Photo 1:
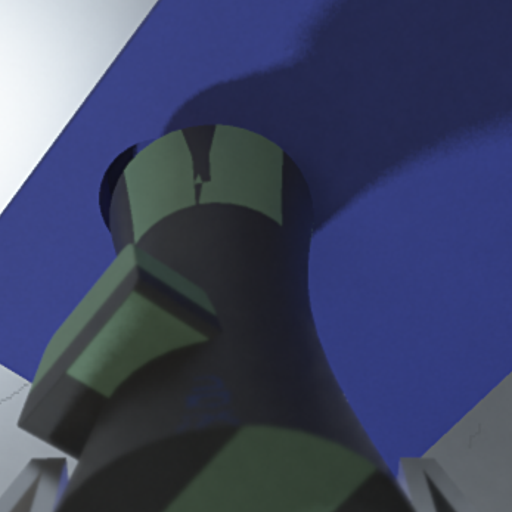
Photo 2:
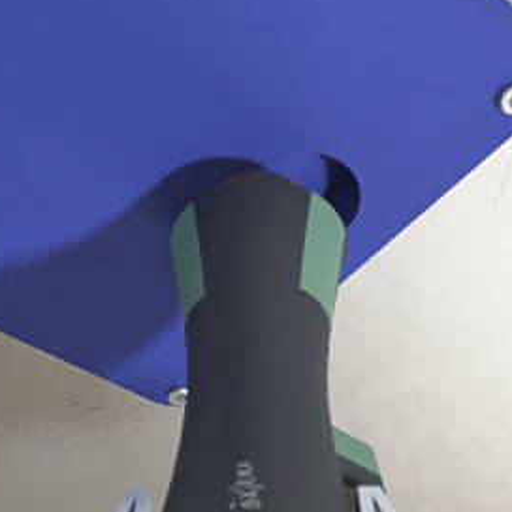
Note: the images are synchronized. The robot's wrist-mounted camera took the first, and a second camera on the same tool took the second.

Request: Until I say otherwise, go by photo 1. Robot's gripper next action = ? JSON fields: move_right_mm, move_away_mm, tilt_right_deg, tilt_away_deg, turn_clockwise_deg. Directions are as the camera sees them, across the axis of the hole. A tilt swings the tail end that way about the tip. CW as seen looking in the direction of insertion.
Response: {"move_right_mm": -6.3, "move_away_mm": 2.2, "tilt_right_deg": -3, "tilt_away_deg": 0, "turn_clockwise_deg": 0}
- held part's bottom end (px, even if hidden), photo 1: (210, 195)
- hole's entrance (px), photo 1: (166, 201)
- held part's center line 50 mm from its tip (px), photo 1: (223, 414)
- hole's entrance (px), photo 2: (298, 203)
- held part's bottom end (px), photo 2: (258, 212)
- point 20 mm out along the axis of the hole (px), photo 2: (307, 289)
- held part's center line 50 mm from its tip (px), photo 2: (256, 455)
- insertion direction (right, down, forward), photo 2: [0.00, -0.82, 0.58]
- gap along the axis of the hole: 1 mm
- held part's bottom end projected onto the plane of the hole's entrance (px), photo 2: (258, 210)
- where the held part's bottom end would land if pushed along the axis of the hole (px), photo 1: (210, 193)
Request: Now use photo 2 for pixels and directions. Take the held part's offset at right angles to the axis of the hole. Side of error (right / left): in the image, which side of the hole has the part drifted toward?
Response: Left
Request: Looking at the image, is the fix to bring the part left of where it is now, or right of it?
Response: The fix is to bring it right.
